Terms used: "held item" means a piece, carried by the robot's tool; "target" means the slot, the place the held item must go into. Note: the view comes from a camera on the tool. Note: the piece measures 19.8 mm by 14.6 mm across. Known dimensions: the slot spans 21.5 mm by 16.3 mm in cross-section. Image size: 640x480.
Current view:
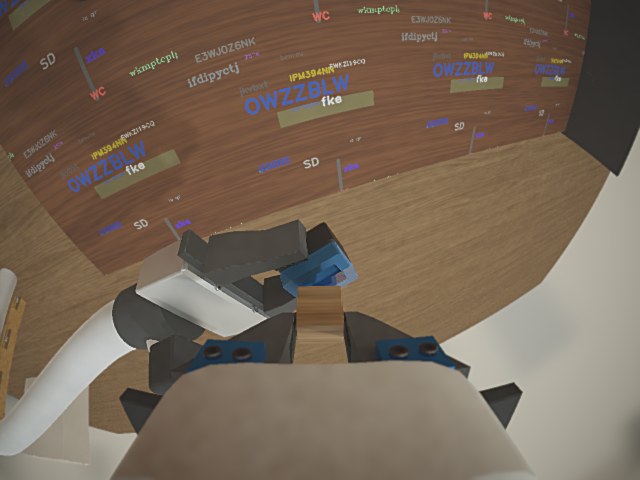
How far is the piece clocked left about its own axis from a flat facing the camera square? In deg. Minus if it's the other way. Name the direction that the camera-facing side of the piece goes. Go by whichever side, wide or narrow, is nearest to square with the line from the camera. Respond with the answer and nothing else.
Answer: 0
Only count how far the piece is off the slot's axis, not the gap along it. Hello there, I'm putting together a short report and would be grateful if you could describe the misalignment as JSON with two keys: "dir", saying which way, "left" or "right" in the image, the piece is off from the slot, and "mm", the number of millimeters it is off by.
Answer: {"dir": "left", "mm": 4}
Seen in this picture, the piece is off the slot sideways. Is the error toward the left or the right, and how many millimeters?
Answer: Toward the left, 4 mm
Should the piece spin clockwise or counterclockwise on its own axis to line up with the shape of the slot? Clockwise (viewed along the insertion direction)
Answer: counterclockwise
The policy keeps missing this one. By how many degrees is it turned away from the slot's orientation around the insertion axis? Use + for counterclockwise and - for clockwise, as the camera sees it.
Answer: -28°
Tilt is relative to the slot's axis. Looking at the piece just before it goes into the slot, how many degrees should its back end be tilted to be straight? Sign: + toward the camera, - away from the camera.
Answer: -12°
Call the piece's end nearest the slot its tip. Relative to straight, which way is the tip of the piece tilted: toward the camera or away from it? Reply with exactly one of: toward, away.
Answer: away
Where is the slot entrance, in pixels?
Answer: [322, 282]
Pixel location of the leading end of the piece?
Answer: [319, 296]
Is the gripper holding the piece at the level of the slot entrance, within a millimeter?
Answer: no
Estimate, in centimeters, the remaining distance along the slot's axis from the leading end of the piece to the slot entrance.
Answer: 0.7 cm
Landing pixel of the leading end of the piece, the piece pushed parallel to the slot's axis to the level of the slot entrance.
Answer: [315, 284]
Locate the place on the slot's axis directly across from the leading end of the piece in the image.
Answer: [327, 293]
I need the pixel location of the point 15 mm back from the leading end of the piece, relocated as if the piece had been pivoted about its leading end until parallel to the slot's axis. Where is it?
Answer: [329, 322]
